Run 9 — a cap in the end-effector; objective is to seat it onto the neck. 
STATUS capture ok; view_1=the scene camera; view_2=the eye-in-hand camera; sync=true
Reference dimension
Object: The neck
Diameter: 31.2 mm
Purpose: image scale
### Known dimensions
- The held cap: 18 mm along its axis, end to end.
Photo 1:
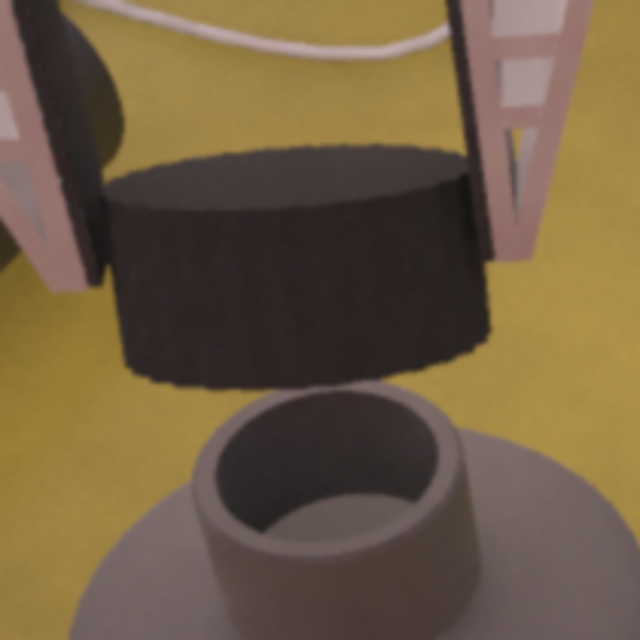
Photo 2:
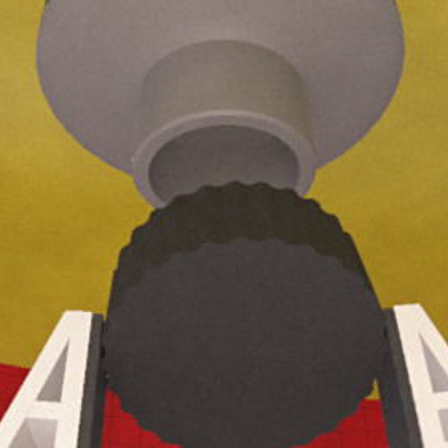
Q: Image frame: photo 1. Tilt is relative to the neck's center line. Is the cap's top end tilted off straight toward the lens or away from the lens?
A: Away from the lens, 25.9 degrees.
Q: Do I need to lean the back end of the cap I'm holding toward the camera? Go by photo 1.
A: Yes.
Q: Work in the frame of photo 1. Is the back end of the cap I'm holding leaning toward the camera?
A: No.
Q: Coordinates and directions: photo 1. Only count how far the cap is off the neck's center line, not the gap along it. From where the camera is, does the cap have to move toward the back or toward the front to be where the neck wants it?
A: back
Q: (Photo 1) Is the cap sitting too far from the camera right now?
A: No
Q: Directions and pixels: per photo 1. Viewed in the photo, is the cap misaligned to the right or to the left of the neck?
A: Right
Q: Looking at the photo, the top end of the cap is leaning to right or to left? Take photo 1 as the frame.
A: right
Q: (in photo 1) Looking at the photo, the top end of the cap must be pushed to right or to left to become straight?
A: left
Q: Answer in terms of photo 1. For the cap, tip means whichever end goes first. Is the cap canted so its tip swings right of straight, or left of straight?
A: Left
